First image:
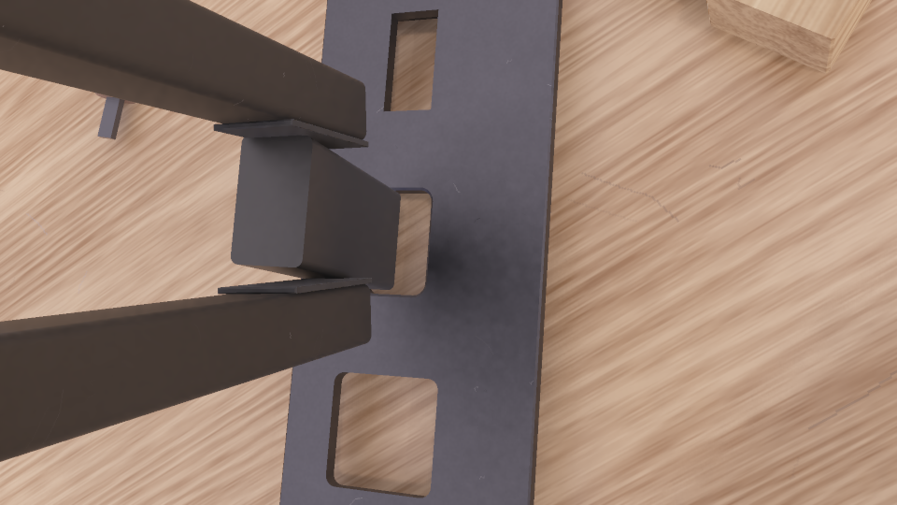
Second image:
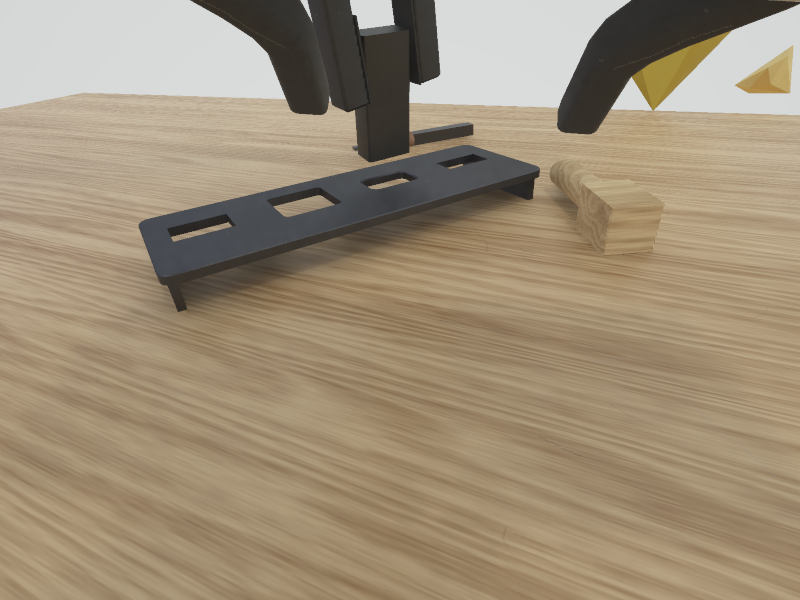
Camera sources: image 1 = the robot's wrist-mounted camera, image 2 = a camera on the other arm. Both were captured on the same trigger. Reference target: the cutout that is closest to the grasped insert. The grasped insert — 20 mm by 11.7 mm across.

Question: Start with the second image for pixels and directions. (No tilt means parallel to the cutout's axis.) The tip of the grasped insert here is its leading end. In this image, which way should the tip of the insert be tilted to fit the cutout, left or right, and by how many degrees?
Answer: Right, 2 degrees

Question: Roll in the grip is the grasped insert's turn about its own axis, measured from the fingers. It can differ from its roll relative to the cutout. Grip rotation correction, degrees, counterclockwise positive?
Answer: +4°

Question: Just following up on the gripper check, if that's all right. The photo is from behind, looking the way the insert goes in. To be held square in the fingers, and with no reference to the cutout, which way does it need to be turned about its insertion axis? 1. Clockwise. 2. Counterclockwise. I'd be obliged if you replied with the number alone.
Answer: 2

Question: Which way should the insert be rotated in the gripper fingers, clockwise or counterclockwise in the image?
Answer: Counterclockwise

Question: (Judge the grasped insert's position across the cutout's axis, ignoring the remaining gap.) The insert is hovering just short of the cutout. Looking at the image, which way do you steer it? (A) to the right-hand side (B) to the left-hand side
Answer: A

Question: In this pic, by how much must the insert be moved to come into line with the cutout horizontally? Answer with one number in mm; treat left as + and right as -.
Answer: -1.6 mm

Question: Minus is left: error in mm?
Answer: -1.6 mm

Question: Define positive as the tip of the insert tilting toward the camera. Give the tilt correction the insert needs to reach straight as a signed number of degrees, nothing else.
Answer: 7

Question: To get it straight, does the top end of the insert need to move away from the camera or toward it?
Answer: Away
